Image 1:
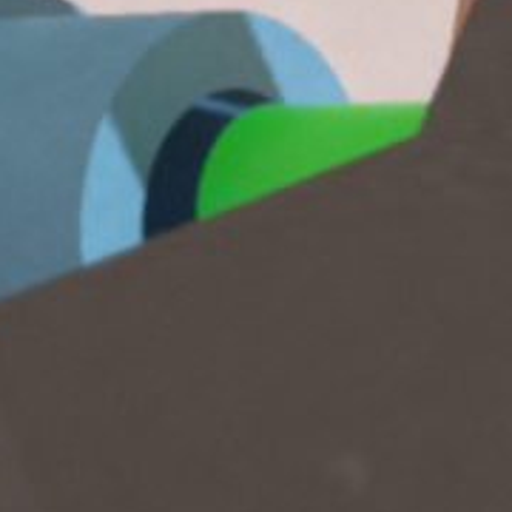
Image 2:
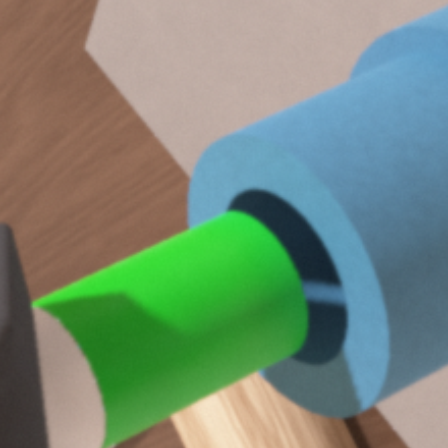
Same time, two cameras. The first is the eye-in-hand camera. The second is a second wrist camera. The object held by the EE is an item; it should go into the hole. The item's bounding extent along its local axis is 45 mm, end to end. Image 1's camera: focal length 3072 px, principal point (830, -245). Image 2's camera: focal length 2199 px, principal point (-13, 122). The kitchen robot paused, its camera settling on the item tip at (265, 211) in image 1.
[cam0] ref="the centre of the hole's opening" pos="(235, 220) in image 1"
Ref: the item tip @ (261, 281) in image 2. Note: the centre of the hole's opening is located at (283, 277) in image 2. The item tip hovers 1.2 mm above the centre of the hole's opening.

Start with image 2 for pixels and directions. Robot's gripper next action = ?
It's lined up and straight, so guide it straight in.
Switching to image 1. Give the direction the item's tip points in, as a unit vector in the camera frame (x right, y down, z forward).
[-0.85, 0.08, 0.52]
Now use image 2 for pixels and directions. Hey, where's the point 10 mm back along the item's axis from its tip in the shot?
(143, 339)
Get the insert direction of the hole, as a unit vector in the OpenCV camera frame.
[0.83, -0.35, 0.44]
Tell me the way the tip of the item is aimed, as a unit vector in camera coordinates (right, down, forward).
[0.83, -0.35, 0.44]
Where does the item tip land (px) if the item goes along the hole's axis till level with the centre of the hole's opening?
(275, 274)
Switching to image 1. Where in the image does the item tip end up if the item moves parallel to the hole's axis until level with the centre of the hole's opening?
(246, 211)
